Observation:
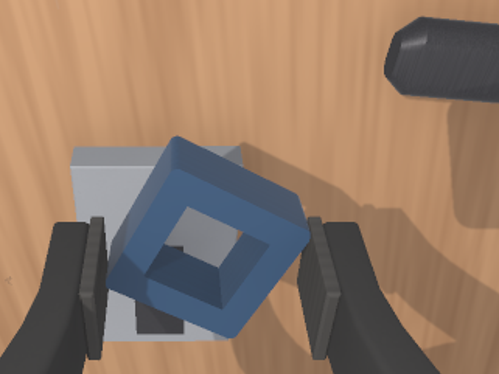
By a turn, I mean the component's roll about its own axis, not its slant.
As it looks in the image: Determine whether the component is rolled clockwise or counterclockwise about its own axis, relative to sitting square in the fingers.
Clockwise
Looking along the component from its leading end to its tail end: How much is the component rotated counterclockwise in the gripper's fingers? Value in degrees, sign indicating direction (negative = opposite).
28
